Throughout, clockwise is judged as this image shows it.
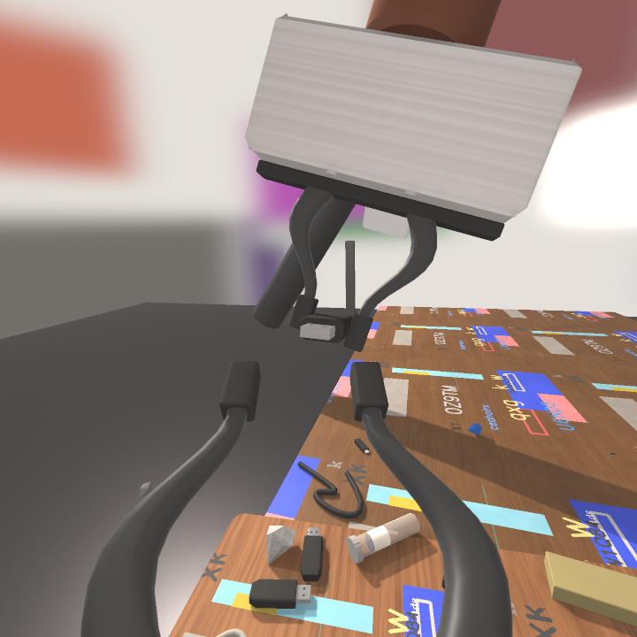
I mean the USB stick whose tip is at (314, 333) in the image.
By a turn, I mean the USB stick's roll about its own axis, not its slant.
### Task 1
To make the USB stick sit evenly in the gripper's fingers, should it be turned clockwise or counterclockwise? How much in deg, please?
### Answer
14° clockwise
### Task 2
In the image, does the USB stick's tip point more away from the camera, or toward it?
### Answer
toward
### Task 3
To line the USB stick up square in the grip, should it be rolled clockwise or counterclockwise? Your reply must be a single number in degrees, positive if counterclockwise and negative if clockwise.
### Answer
-14
